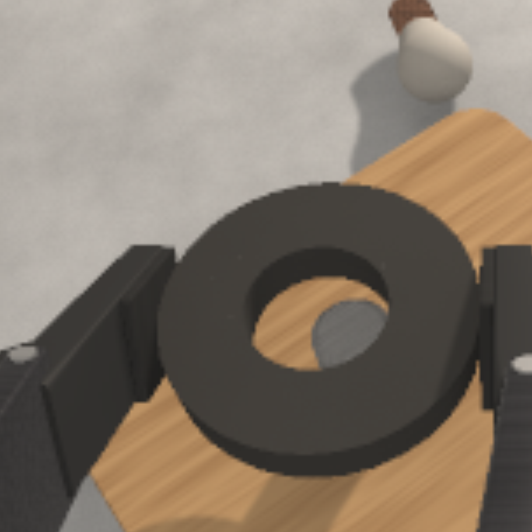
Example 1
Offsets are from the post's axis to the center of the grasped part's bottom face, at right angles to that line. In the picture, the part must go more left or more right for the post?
More right
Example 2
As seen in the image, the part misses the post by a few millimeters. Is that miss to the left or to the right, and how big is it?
To the left, 5.5 mm
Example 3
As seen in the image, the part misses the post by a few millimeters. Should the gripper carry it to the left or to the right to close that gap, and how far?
To the right, 5.5 mm
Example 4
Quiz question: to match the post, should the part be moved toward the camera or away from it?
Away from it
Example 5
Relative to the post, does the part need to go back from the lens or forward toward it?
Back from the lens, 3.0 mm.
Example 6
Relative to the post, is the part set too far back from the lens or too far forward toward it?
Too far forward toward the lens, 3.0 mm.
